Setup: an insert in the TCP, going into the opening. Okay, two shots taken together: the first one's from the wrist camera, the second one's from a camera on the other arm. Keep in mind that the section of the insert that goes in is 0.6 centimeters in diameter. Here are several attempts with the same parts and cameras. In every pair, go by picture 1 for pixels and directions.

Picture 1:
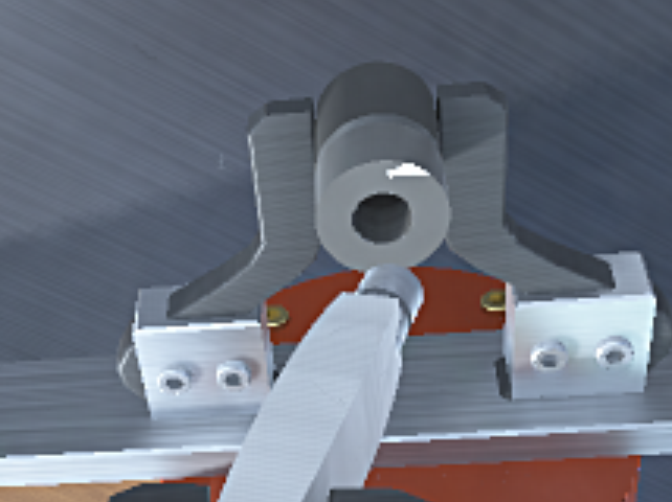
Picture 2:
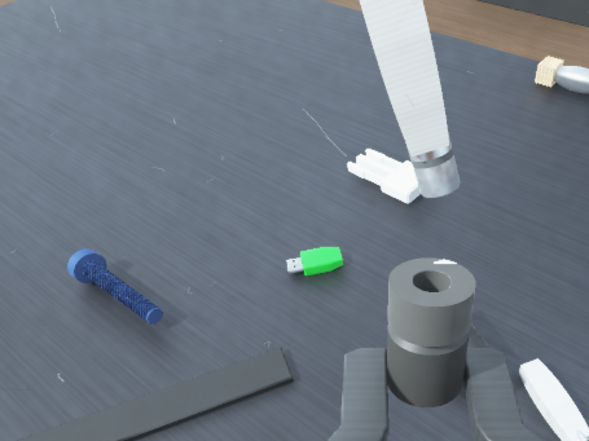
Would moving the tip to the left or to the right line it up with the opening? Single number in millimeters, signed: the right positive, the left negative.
-0.5

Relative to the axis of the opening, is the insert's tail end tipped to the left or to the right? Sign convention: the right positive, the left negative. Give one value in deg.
-18

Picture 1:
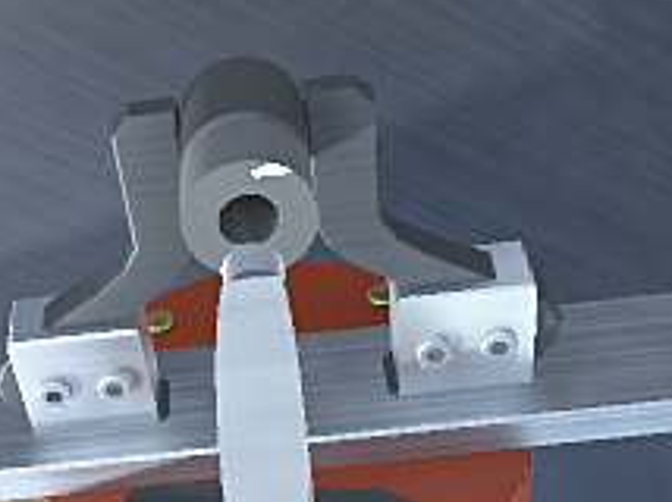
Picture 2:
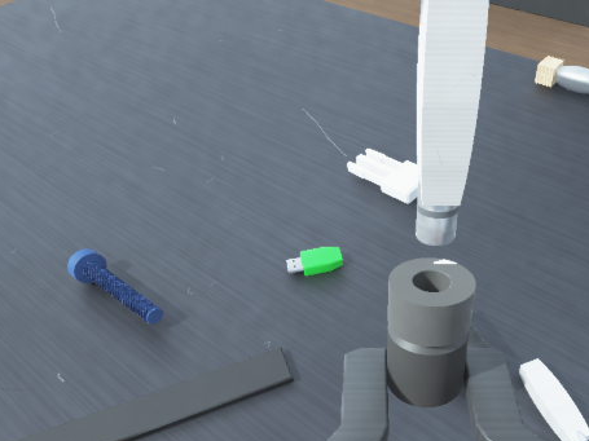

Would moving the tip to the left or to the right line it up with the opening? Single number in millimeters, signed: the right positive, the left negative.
0.0

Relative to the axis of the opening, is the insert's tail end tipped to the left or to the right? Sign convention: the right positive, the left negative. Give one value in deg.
0
